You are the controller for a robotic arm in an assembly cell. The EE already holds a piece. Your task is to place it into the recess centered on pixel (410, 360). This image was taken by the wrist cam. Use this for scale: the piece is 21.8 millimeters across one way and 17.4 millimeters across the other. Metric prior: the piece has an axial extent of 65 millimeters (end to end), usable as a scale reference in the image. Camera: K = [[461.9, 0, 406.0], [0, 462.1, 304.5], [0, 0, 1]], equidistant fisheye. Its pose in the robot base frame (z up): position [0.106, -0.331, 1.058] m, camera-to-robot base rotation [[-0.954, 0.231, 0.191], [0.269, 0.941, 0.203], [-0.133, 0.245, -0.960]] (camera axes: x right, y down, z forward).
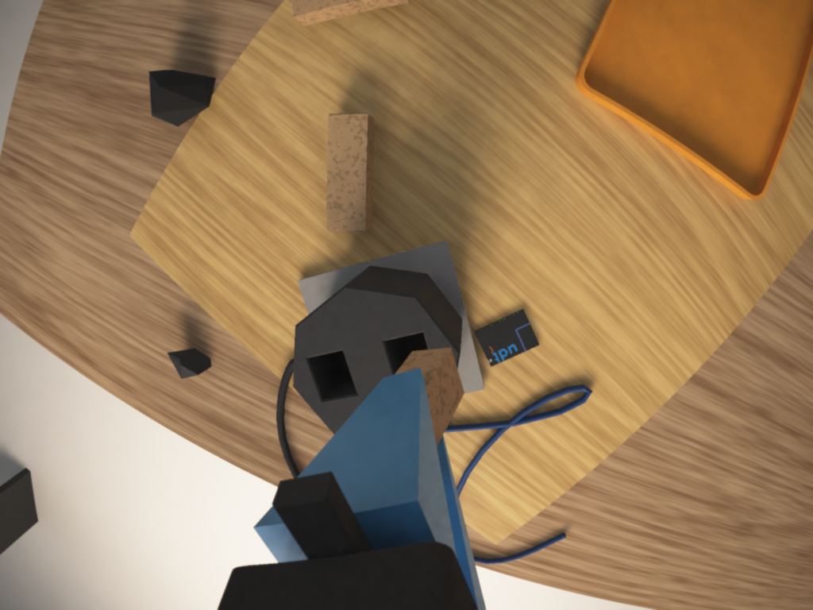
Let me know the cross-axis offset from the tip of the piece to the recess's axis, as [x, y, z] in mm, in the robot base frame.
[15.6, 0.2, 0.0]
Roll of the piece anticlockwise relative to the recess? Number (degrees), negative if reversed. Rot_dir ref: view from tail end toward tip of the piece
0
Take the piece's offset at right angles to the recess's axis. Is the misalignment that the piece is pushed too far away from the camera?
No
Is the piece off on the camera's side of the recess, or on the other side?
the camera's side
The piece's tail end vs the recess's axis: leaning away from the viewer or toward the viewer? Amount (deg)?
15° away
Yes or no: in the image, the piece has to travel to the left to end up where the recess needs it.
Yes
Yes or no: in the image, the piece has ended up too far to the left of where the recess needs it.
No
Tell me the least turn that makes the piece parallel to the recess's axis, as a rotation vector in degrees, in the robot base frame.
[7, -18, 0]
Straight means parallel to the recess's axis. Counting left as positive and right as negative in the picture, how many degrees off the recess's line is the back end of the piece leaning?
12°
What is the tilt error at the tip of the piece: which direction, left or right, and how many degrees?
Right, 12°
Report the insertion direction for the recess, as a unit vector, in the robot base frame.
[0.00, 0.00, -1.00]
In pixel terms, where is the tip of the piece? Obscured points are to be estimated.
[439, 371]
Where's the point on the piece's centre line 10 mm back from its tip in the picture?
[431, 384]
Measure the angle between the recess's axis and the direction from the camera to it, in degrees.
22
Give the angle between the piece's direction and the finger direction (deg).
23
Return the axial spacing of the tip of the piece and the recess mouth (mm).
22.5
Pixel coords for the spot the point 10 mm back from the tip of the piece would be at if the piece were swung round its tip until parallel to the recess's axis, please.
[437, 380]
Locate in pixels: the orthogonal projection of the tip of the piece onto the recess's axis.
[403, 379]
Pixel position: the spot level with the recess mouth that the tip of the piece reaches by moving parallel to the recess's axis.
[442, 352]
